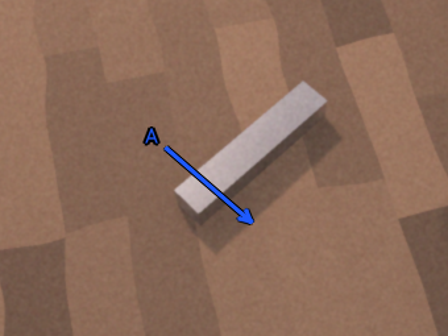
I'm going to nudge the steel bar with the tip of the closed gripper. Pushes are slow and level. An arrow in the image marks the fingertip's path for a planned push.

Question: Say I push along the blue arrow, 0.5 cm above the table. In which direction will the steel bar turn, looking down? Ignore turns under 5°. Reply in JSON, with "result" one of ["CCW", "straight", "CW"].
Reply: {"result": "CCW"}
